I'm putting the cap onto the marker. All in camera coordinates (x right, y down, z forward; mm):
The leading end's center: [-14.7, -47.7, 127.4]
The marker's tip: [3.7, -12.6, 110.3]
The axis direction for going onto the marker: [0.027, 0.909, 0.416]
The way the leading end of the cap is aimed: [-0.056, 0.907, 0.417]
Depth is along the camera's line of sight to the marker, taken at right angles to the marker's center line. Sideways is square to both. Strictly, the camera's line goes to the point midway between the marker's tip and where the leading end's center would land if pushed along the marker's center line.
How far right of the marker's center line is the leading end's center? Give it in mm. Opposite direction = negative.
-16
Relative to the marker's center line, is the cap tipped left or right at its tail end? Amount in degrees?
Right, 4.7°
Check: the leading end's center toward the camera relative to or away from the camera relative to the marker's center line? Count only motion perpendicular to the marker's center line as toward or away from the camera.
Away
